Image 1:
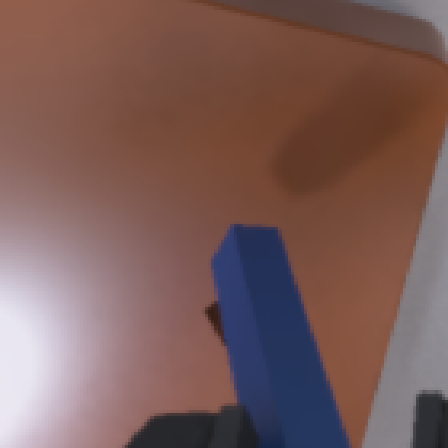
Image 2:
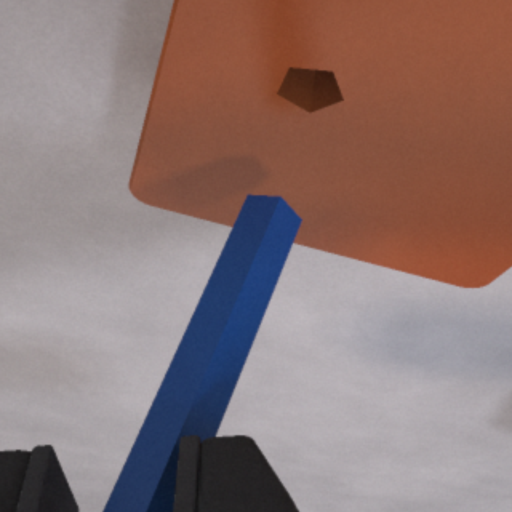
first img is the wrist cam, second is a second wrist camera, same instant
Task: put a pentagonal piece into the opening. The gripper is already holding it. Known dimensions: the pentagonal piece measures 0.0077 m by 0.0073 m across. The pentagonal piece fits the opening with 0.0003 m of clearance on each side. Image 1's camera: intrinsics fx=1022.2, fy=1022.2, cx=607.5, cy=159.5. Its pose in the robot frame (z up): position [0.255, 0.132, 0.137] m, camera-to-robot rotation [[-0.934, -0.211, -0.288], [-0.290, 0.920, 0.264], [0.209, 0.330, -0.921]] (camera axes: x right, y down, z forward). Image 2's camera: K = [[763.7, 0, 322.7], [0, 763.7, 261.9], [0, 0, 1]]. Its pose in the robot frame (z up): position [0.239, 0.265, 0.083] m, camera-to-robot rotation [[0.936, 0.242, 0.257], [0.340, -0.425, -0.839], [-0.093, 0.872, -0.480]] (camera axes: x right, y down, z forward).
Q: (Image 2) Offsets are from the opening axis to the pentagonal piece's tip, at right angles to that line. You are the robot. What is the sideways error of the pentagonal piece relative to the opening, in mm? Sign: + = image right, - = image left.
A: -2.6 mm
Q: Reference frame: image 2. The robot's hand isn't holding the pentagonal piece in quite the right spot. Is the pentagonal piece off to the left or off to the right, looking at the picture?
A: It's off to the left.
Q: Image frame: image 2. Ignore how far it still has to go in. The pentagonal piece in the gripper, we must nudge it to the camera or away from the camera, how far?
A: To the camera, 12.9 mm.
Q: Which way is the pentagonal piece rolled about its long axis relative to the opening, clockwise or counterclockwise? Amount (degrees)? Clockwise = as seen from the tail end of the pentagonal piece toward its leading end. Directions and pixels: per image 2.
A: Counterclockwise, 20°
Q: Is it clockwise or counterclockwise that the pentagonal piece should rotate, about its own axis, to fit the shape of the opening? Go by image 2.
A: Clockwise
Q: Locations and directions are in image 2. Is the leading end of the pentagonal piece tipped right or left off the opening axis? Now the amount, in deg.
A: Right, 12°
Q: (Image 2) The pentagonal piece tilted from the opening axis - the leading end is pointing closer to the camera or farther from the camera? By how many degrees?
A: Farther, 2°
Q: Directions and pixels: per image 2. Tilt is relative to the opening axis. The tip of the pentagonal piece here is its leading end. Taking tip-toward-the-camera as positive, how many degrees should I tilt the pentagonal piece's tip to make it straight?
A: 2 degrees
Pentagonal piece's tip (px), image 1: (250, 253)
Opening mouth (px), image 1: (241, 316)
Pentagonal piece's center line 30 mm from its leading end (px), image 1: (290, 409)
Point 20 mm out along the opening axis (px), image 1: (217, 408)
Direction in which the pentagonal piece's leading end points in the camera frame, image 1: [-0.41, -0.36, 0.84]
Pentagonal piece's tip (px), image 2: (272, 212)
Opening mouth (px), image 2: (310, 89)
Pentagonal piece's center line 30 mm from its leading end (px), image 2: (182, 423)
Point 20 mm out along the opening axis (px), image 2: (292, 230)
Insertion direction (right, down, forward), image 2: [0.09, -0.87, 0.48]
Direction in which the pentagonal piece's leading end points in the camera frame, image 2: [0.30, -0.80, 0.51]
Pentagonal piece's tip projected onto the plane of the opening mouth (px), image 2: (281, 149)
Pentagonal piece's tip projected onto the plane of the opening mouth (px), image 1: (259, 217)
